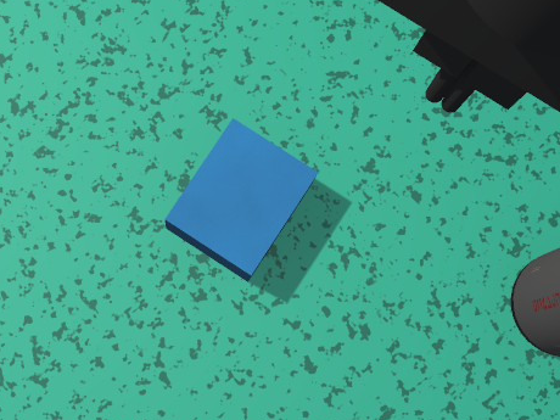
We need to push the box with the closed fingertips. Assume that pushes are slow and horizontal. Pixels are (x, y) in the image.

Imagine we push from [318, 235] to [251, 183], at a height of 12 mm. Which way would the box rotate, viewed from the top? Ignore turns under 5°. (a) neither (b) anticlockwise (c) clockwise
b
